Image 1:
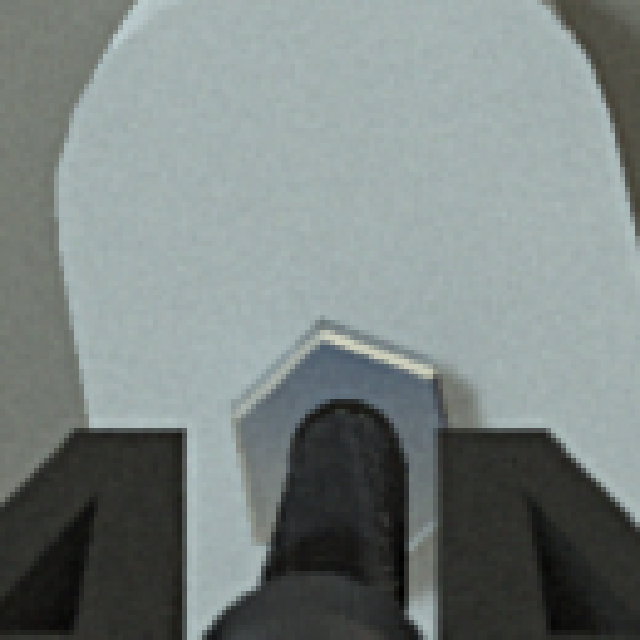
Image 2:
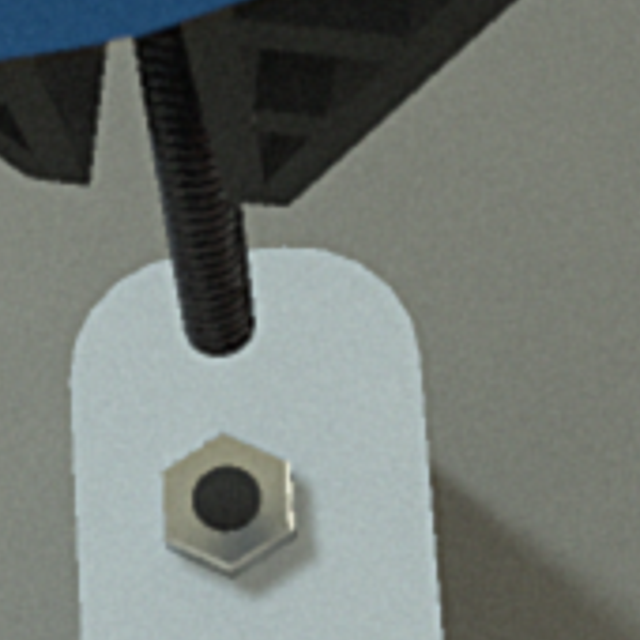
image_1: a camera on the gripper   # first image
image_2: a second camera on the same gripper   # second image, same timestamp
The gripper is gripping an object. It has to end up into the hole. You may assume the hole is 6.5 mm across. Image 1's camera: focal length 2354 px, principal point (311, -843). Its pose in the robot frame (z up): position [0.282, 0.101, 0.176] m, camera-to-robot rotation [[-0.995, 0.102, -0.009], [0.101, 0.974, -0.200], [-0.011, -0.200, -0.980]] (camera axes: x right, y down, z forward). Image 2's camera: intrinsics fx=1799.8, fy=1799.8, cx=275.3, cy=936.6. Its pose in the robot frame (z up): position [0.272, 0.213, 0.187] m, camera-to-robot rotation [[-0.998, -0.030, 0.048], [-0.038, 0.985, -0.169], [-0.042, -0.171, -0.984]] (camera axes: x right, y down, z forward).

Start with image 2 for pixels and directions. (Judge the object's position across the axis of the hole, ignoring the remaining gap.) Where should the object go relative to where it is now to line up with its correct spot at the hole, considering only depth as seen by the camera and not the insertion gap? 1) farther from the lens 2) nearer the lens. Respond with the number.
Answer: 2
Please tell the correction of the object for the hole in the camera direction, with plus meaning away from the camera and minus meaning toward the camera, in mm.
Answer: -5 mm
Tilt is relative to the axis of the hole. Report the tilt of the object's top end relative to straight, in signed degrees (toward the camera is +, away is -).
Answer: -7°
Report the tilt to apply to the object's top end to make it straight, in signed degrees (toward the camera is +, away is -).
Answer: +7°
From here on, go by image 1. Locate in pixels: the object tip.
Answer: (348, 477)
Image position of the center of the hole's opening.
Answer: (346, 460)
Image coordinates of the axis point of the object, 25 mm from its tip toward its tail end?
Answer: (328, 623)
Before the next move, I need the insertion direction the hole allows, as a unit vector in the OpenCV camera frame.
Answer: [0.01, 0.20, 0.98]
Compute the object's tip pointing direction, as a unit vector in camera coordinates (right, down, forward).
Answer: [0.04, 0.31, 0.95]
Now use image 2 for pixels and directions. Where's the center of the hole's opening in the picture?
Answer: (226, 498)
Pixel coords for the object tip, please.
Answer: (220, 328)
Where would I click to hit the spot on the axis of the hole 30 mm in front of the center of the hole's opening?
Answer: (199, 334)
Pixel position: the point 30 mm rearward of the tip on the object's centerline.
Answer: (179, 46)
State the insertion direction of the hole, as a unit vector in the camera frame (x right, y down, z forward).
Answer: [0.04, 0.17, 0.98]
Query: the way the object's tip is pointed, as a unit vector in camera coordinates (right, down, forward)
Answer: [0.06, 0.29, 0.96]
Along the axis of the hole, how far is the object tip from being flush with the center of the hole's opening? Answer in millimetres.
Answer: 21 mm
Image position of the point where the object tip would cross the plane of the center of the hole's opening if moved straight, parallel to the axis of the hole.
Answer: (236, 440)
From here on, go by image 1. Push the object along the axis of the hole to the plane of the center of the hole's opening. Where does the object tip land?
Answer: (347, 350)
